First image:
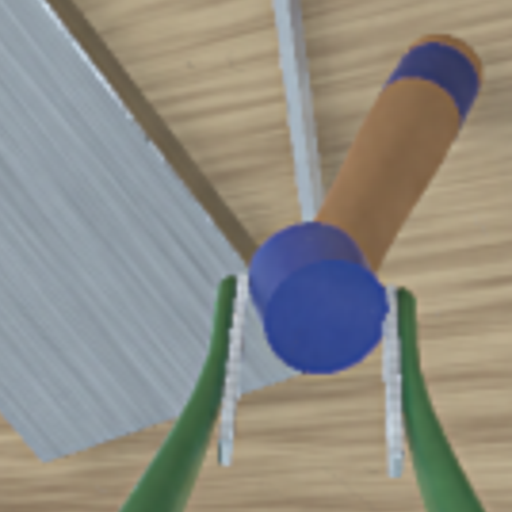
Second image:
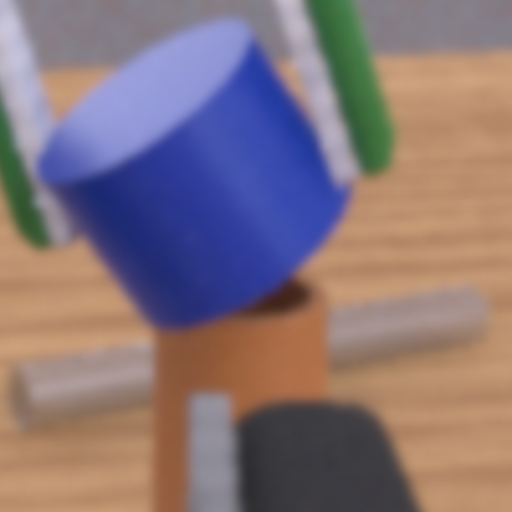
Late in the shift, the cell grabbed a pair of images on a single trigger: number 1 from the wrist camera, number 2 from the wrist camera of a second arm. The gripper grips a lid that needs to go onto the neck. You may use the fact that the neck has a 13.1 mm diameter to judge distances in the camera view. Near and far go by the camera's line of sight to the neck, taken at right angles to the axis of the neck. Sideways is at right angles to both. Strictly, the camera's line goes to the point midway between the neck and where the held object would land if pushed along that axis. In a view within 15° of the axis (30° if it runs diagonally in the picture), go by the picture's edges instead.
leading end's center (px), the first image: [306, 276]
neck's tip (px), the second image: [241, 291]
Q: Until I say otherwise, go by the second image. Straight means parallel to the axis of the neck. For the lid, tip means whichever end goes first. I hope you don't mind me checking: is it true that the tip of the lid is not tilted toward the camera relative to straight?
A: Yes
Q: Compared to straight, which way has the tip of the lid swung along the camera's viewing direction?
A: Away from the camera
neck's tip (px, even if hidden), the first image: [324, 282]
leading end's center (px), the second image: [246, 247]
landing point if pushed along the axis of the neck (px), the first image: [317, 257]
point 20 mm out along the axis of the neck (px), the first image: [278, 364]
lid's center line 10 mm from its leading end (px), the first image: [321, 306]
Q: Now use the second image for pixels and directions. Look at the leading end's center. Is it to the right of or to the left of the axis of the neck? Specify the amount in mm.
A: right, 0.3 mm
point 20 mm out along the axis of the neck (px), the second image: [245, 30]
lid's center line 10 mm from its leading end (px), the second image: [169, 140]
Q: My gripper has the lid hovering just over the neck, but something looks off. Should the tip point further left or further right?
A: Further left.
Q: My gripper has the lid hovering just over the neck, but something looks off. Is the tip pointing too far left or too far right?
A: Too far right.
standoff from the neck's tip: 5.1 mm
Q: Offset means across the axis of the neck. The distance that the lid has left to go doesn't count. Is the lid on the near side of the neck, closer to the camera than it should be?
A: Yes
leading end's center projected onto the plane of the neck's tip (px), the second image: [245, 314]
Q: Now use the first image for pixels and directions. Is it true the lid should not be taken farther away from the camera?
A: No
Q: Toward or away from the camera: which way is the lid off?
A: Toward the camera
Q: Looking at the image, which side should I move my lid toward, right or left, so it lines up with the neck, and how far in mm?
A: Right, 2.8 mm
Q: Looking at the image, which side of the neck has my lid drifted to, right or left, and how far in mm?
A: Left, 2.8 mm
